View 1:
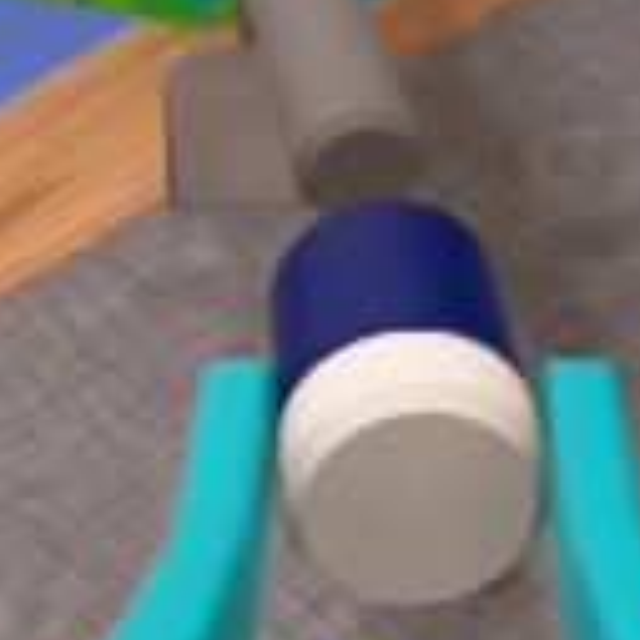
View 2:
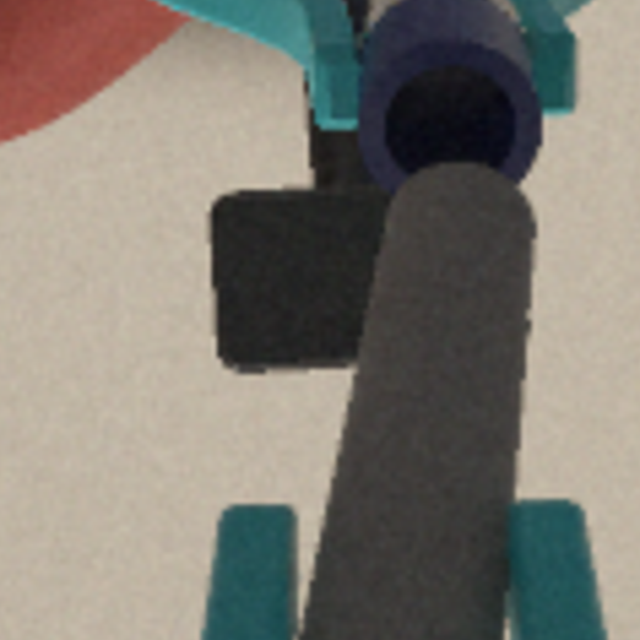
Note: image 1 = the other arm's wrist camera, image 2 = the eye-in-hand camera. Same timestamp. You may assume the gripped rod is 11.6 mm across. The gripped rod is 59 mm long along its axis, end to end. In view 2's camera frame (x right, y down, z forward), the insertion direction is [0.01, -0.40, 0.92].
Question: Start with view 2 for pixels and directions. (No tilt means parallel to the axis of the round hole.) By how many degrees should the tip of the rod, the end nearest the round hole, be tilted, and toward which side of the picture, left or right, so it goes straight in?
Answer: 7° to the left
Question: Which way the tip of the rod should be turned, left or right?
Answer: It should be turned to the left.
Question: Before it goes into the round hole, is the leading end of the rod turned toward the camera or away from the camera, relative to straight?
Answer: toward
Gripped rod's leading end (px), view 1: x=363, y=173
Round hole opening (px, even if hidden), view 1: x=384, y=300
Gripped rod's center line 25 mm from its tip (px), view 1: x=313, y=27
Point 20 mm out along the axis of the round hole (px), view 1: x=362, y=175
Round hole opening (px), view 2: x=450, y=128
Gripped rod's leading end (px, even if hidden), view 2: x=462, y=218
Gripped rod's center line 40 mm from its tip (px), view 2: x=411, y=574
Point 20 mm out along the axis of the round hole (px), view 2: x=458, y=217
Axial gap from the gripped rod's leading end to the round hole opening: 22.2 mm
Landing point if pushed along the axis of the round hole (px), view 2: x=452, y=118
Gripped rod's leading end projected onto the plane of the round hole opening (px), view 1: x=386, y=311
